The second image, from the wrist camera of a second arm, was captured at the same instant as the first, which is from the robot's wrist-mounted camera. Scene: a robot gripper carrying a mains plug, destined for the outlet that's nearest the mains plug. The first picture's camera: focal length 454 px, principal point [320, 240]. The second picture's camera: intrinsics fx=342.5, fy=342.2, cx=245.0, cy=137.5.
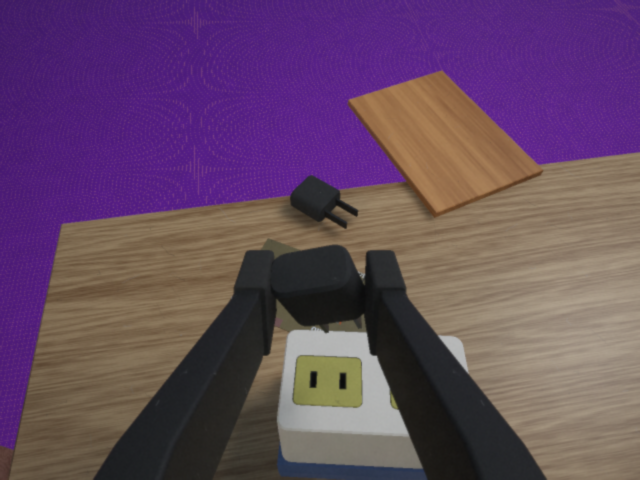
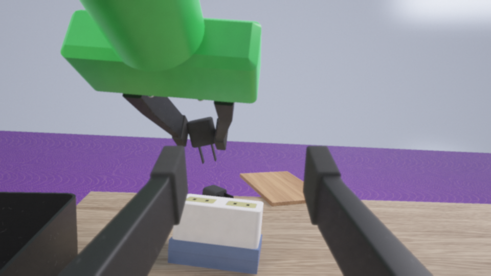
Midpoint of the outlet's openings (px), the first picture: [328, 380]
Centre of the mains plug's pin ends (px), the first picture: [343, 323]
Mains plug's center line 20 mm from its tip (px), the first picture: [329, 301]
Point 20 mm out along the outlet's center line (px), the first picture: [328, 355]
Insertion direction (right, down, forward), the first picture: [0.00, 0.71, 0.70]
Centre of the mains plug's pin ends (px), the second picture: [209, 161]
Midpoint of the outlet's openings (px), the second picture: [200, 199]
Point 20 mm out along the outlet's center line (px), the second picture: [202, 179]
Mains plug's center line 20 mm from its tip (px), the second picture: [204, 142]
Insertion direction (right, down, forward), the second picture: [-0.09, 1.00, 0.01]
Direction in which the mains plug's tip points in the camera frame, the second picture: [0.21, 0.96, 0.20]
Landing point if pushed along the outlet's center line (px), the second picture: [206, 199]
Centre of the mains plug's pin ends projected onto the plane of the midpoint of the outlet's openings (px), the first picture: [340, 374]
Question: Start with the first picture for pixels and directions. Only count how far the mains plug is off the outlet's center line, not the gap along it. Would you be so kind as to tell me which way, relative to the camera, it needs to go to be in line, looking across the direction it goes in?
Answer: Toward the camera
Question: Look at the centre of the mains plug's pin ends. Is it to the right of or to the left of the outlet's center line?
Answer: Right
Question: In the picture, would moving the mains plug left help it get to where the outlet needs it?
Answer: Yes
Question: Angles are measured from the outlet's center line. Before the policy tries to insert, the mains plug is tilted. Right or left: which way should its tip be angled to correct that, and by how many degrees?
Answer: Left, 16 degrees
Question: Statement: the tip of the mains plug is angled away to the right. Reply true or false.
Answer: true
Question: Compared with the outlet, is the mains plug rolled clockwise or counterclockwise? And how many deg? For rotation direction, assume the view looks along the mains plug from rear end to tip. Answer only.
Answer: Counterclockwise, 3 degrees
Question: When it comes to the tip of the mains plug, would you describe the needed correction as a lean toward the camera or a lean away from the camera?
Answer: Toward
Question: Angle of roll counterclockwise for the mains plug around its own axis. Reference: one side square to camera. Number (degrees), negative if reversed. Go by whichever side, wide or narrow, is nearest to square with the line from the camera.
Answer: -27
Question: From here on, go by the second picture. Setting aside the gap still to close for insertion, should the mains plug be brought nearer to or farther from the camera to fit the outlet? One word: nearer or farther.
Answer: nearer
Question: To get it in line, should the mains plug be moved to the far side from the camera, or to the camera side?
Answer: To the camera side, 1.8 mm.
